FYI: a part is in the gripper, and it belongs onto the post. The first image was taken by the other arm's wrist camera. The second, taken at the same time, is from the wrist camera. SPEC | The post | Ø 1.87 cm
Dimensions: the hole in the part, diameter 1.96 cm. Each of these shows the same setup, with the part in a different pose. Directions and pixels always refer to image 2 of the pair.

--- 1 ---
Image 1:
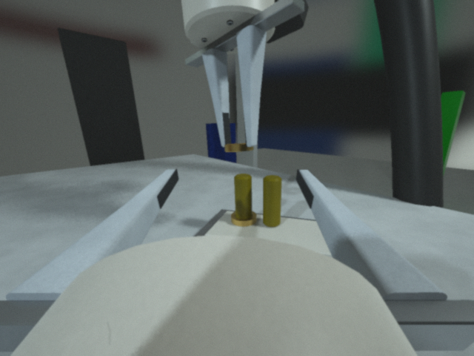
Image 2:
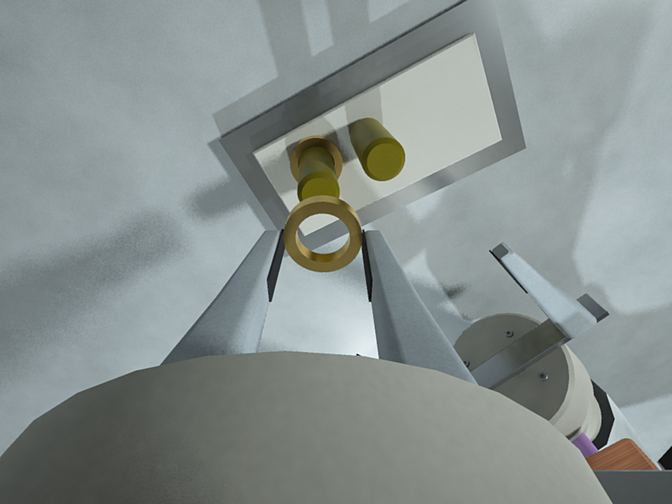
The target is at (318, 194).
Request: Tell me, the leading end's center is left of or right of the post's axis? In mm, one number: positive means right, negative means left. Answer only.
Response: 0.6
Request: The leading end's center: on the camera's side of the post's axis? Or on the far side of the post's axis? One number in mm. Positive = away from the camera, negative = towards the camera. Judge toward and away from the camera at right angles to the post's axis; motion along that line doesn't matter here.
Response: 4.9
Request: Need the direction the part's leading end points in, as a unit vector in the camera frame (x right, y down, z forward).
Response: [0.00, -0.48, 0.88]

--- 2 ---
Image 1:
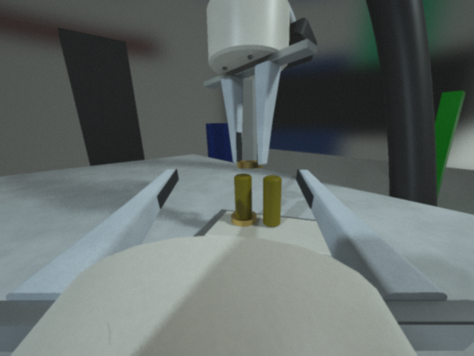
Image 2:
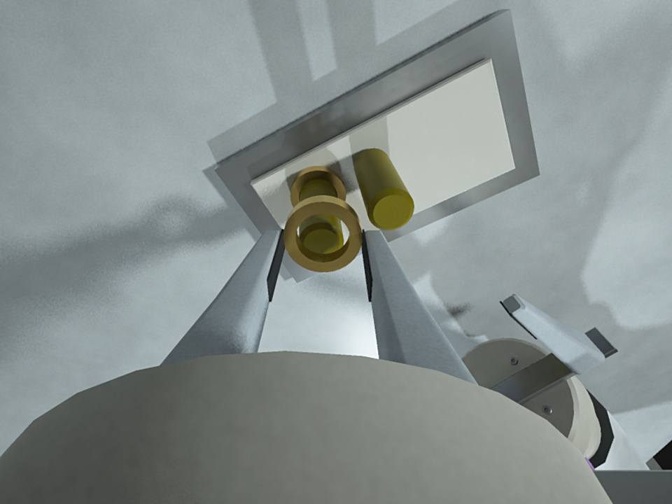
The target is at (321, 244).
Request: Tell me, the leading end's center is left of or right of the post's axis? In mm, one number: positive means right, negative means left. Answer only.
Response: 1.1
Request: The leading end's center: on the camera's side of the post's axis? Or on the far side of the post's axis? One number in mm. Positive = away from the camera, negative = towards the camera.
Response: -10.3
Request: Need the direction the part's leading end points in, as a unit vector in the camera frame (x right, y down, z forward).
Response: [0.00, -0.48, 0.88]

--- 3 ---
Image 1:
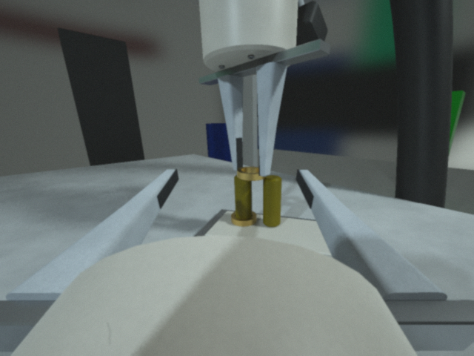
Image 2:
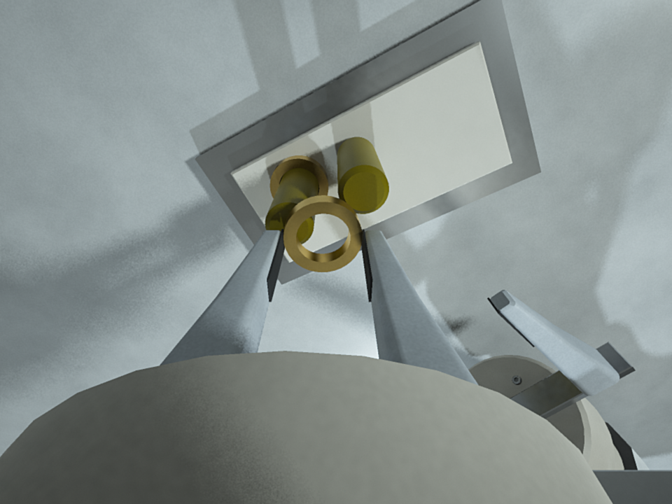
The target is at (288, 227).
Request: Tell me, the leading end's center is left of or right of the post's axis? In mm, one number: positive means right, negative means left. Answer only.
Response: 12.7
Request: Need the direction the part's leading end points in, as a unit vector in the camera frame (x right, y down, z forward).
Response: [-0.07, -0.49, 0.87]

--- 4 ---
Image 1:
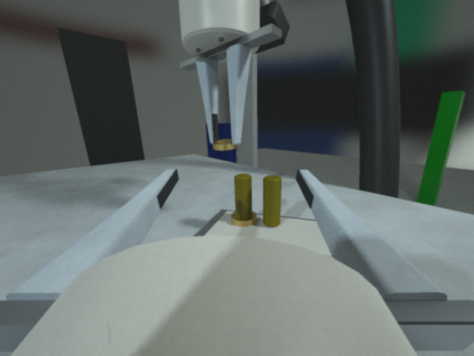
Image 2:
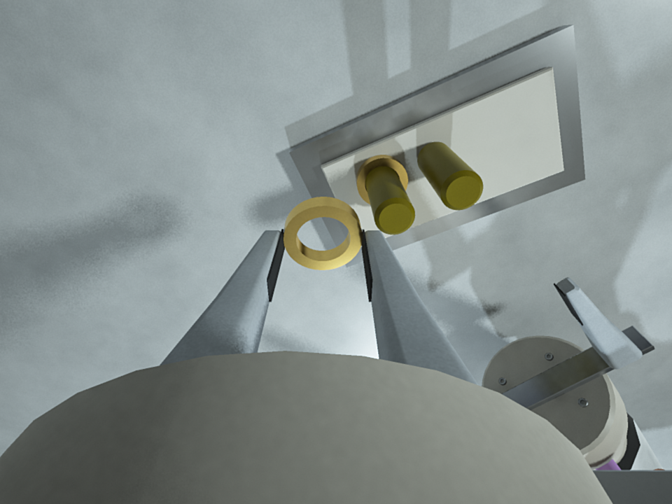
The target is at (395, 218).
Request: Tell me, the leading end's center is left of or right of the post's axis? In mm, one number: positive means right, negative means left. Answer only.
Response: -29.9
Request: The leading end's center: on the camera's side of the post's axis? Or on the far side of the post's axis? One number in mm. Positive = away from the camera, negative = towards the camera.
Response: -14.4
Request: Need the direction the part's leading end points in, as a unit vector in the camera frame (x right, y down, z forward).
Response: [-0.07, -0.61, 0.79]

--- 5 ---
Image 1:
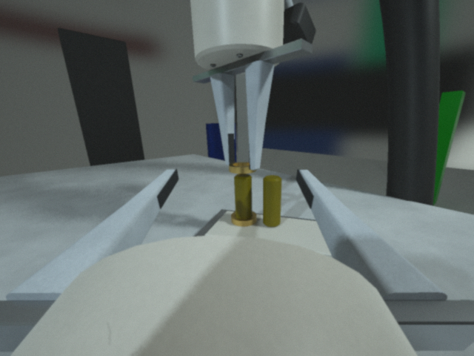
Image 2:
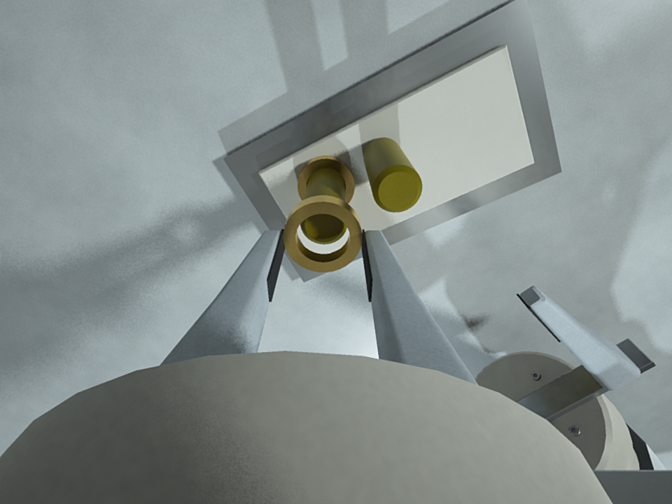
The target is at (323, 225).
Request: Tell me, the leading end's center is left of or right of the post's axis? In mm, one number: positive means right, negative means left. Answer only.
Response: 0.0
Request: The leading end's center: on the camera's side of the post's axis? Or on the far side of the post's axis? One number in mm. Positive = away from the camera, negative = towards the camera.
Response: 0.0
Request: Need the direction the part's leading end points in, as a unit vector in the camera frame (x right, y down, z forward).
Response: [0.00, -0.48, 0.88]
